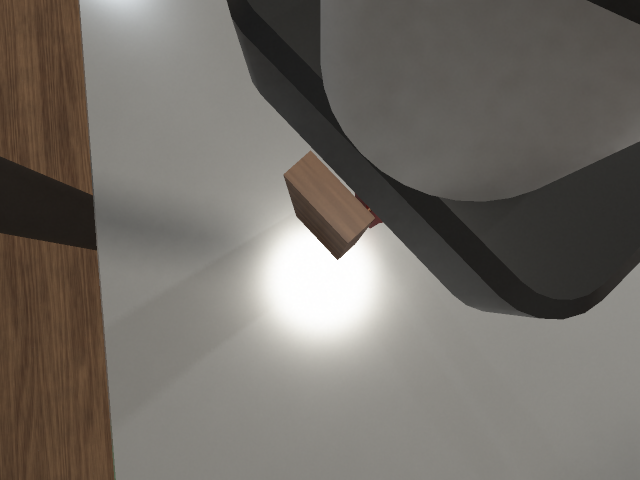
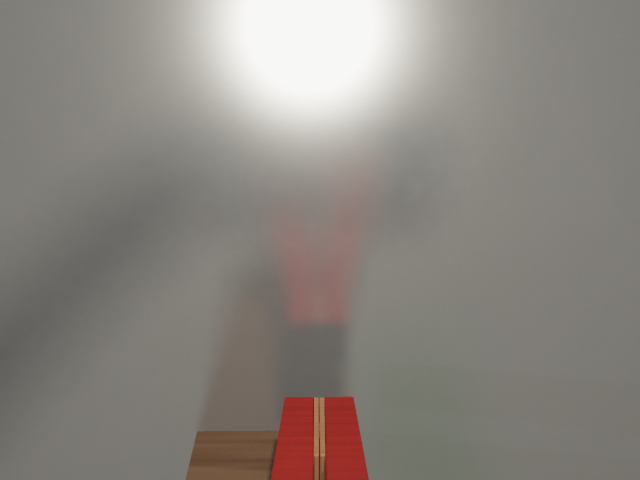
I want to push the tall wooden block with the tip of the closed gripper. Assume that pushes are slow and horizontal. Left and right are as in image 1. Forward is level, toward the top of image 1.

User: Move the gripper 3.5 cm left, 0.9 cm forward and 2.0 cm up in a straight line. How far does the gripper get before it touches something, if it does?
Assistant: About 2.2 cm
